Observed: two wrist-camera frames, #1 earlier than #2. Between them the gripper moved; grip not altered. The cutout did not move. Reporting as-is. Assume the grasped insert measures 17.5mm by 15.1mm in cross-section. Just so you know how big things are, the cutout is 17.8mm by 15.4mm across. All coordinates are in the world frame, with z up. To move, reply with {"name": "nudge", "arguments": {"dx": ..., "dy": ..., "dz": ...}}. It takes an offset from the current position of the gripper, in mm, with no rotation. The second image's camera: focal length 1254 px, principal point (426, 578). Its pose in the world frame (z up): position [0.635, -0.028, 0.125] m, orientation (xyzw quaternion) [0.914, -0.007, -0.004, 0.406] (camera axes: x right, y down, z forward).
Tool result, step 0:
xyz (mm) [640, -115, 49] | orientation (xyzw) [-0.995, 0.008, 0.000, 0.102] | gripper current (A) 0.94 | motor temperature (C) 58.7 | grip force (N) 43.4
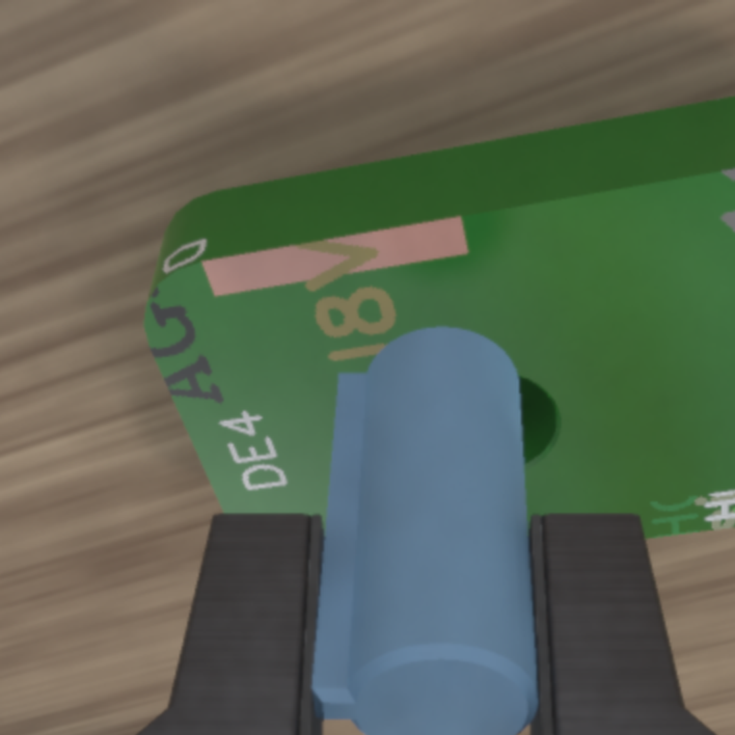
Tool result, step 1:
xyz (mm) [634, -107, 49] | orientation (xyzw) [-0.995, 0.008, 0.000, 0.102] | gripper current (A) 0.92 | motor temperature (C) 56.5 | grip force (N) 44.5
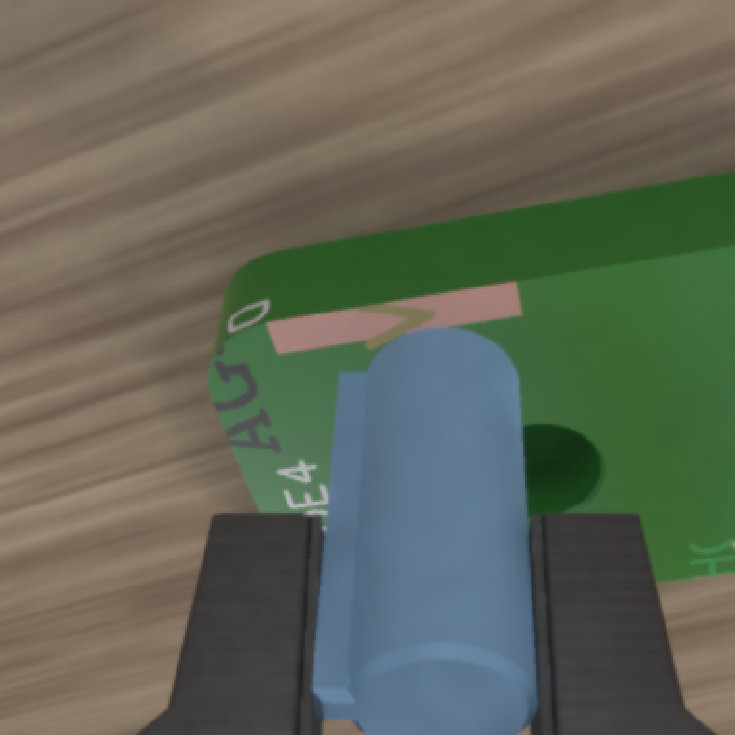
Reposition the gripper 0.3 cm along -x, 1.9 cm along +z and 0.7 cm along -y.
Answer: {"name": "nudge", "arguments": {"dx": -3, "dy": -7, "dz": 19}}
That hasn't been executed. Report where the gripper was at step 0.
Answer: [640, -115, 49]
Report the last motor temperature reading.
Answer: 56.5 C
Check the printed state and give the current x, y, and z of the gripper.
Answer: [634, -107, 49]
